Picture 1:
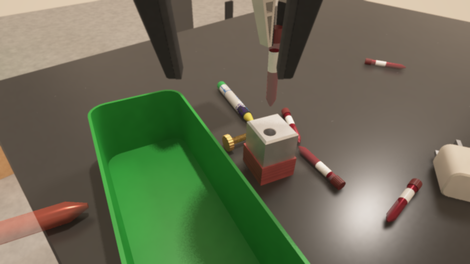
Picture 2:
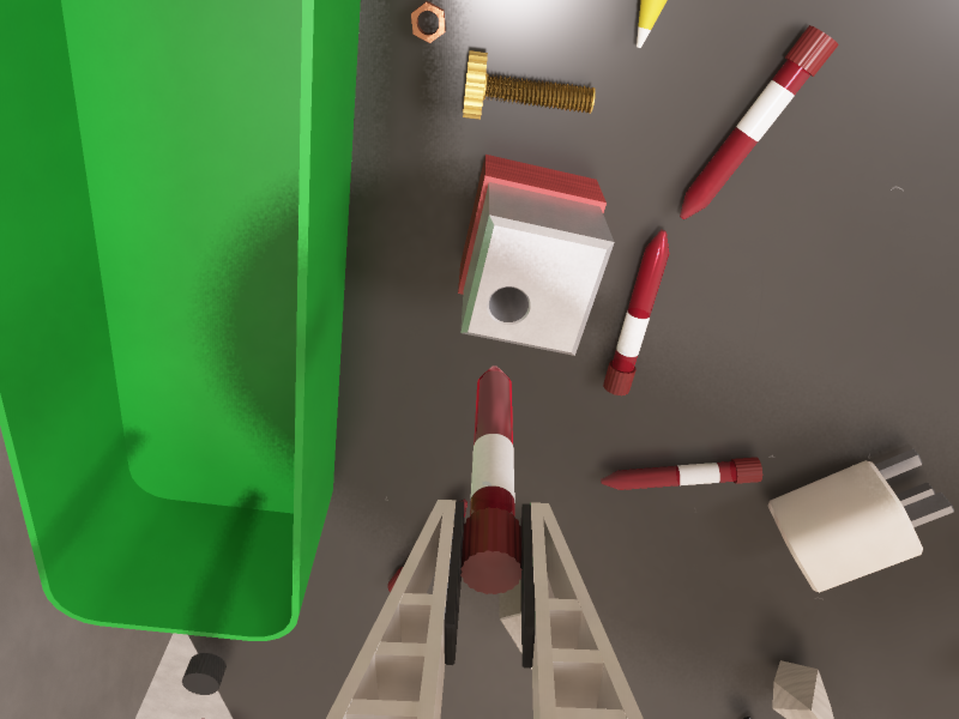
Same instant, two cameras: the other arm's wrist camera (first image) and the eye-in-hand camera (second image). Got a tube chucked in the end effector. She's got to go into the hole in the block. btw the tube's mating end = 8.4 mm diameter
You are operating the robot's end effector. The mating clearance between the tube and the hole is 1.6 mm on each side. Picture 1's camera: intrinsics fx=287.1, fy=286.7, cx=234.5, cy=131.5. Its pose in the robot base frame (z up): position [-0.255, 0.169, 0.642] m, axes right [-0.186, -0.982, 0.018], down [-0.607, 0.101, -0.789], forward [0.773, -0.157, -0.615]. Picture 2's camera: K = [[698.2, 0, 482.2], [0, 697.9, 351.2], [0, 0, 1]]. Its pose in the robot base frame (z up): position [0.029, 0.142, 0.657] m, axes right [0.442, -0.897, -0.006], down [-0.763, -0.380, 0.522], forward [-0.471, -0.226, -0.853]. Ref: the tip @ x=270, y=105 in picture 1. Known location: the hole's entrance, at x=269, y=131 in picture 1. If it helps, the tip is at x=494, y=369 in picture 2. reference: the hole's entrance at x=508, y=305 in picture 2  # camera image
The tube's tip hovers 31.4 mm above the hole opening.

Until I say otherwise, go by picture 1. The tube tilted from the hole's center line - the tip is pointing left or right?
Right
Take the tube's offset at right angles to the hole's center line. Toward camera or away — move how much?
4.2 mm away from the camera.
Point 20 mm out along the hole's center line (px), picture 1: x=271, y=114
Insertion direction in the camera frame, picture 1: [-0.02, 0.79, 0.61]
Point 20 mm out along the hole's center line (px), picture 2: x=510, y=341
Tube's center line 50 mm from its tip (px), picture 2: x=492, y=505
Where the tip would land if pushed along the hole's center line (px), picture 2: x=493, y=310
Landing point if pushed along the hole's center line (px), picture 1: x=267, y=134
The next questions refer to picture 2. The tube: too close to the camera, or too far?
Too far
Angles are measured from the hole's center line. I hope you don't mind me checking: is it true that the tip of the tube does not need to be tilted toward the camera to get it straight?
No
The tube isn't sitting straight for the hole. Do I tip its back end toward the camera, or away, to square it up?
Away
